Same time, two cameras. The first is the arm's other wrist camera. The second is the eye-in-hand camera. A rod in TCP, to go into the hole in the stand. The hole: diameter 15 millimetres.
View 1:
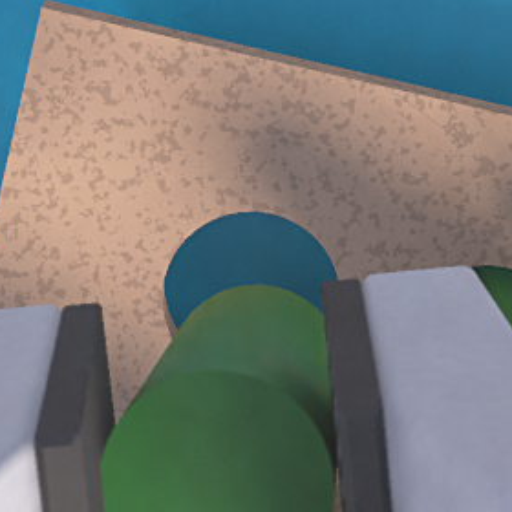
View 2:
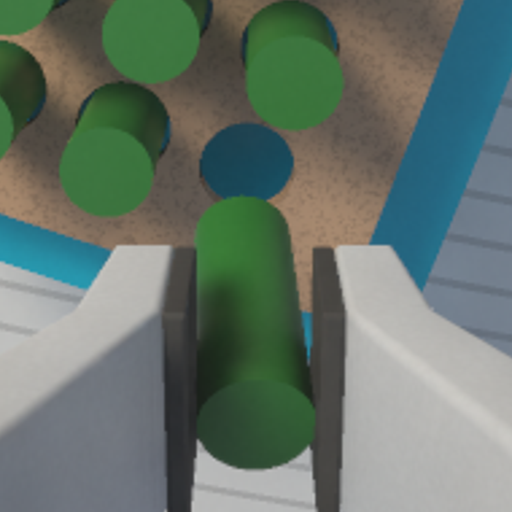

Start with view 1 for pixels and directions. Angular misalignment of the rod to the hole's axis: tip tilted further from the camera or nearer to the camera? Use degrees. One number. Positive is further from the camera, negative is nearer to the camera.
9
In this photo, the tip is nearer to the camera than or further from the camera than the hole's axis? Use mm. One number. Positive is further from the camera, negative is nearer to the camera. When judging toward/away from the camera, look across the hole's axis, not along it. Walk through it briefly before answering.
View 1: tip at (256, 374), hole at (251, 298)
View 2: tip at (242, 237), hole at (246, 168)
Let g be the gap along the axis, d the offset away from view 1's camera, and s the offset to the right in view 1
s ≈ 0.3 mm
In view 1 it looks 5.4 mm out along the axis: 0.28 g + 0.96 d = 5.4
In view 2 it looks 9.4 mm out along the axis: 0.31 g - 0.95 d - 0.06 s = 9.4
Solving: g = 25.1 mm, d = -1.7 mm
So: -1.7
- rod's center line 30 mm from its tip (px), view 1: (228, 454)
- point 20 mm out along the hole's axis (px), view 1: (252, 374)
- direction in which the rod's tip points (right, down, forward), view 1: [0.07, 0.02, 1.00]
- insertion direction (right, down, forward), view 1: [0.01, -0.14, 0.99]
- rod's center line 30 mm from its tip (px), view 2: (252, 372)
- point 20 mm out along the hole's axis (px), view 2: (246, 213)
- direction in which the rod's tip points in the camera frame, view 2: [-0.04, -0.40, 0.91]
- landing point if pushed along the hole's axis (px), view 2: (243, 178)
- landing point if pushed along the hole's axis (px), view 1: (254, 279)
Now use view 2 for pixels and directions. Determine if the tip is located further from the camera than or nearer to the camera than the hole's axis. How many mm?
further, 1.6 mm
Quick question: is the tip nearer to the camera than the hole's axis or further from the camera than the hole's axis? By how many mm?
further, 1.6 mm
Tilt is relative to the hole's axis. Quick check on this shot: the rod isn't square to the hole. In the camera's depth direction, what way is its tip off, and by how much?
Toward the camera, 9°
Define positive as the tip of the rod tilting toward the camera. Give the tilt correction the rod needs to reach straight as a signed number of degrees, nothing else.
-9
